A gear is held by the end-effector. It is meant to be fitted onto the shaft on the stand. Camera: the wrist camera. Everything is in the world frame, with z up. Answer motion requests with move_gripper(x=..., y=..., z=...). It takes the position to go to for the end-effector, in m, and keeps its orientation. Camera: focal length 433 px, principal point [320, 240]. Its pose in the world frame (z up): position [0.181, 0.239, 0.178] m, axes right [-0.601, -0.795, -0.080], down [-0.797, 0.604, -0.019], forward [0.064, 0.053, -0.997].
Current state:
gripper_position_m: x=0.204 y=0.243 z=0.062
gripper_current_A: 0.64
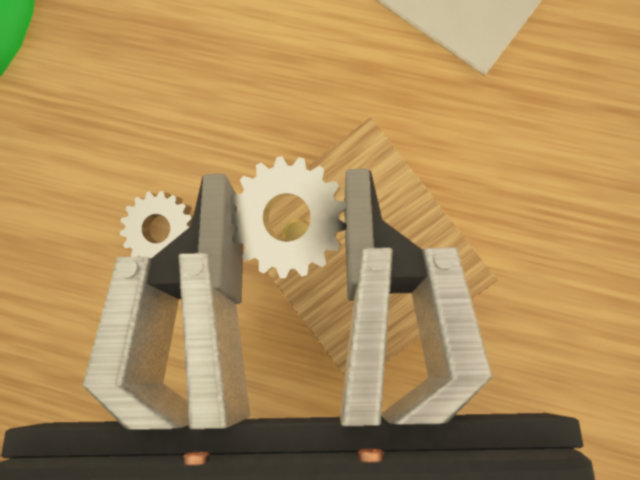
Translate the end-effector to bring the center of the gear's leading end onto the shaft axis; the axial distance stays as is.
move_gripper(x=0.201, y=0.245, z=0.062)
